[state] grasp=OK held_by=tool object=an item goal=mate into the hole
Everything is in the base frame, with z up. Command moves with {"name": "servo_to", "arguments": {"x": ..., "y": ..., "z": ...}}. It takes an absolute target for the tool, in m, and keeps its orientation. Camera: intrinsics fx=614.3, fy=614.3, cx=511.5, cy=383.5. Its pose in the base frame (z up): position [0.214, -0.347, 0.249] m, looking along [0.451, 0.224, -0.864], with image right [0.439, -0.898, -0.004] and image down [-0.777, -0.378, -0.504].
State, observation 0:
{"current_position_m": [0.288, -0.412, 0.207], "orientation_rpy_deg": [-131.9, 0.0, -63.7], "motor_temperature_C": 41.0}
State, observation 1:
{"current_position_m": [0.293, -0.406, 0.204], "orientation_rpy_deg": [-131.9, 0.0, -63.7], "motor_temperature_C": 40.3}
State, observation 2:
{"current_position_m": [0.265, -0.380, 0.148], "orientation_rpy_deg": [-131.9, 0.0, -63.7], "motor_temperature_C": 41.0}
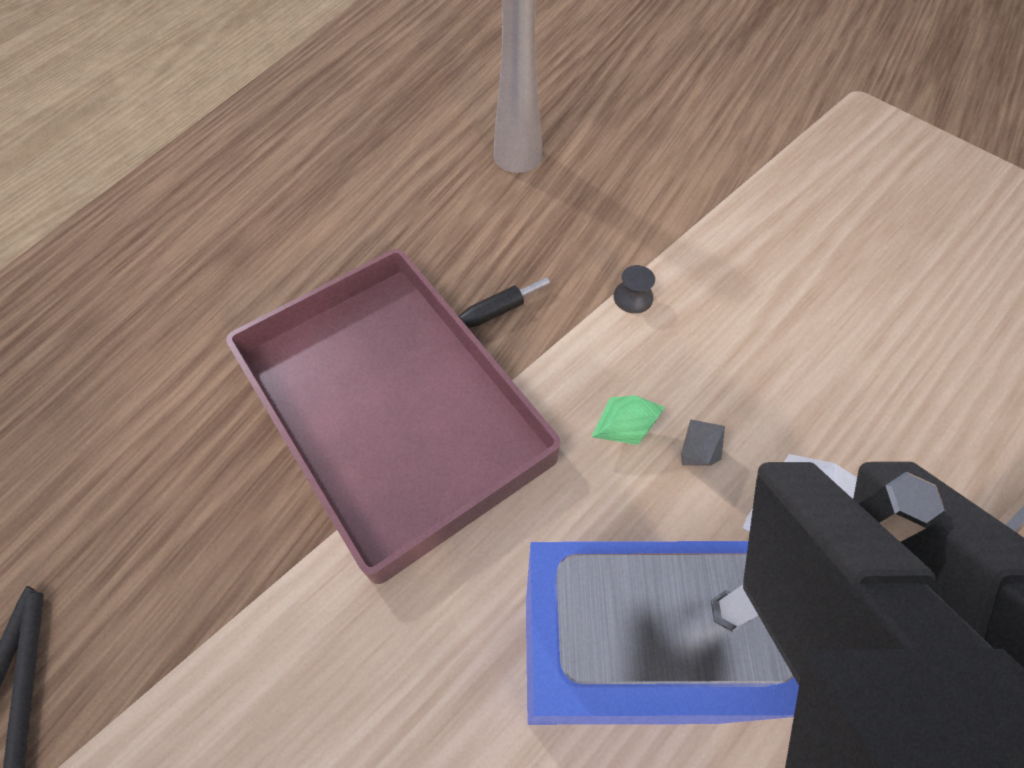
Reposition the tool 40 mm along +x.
{"name": "servo_to", "arguments": {"x": 0.305, "y": -0.380, "z": 0.148}}
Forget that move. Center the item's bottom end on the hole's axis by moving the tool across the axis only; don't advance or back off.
{"name": "servo_to", "arguments": {"x": 0.265, "y": -0.380, "z": 0.148}}
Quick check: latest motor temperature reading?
41.0 C
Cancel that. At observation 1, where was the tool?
[0.293, -0.406, 0.204]
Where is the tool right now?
[0.265, -0.380, 0.148]
